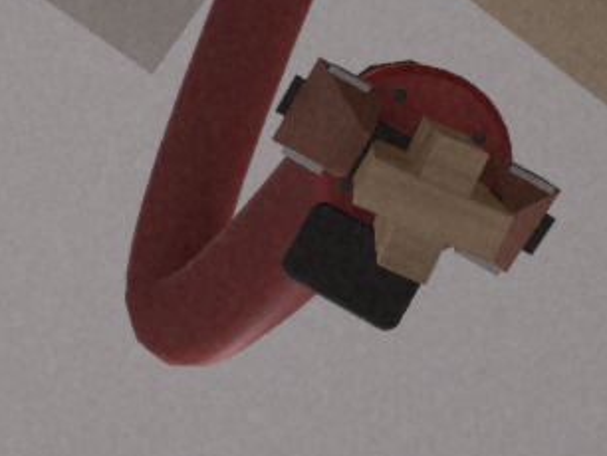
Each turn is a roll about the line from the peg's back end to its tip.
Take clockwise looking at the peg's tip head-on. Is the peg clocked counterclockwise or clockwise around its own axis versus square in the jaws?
Counterclockwise

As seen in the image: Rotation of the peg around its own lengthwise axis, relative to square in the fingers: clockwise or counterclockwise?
Counterclockwise
